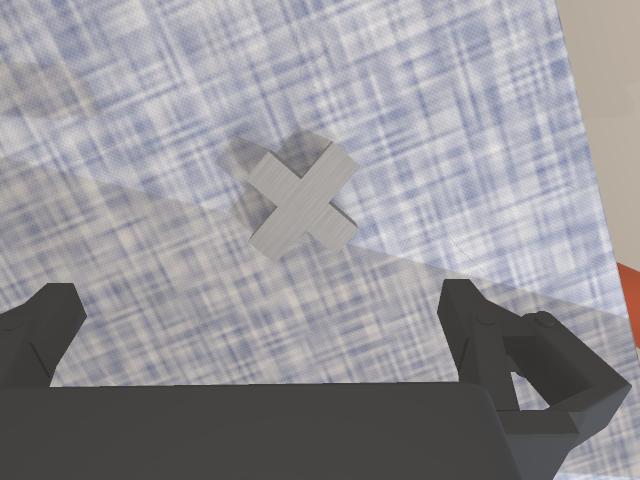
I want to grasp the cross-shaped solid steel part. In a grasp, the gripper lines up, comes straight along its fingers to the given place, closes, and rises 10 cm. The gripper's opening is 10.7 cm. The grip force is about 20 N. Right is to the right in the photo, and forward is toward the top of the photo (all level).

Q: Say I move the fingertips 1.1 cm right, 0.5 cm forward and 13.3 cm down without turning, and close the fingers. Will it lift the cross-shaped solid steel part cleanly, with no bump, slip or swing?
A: Yes.

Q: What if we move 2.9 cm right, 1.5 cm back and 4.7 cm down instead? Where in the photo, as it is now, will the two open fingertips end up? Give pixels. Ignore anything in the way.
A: (216, 290) and (476, 287)

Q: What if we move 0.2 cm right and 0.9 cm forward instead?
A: (81, 271) and (447, 268)

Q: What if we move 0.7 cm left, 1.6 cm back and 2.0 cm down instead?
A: (97, 321) and (402, 317)

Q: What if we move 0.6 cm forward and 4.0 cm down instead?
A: (133, 245) and (411, 243)

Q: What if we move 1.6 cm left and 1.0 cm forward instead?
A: (21, 267) and (389, 264)

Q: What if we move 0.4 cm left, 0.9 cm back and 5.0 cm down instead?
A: (136, 274) and (394, 272)
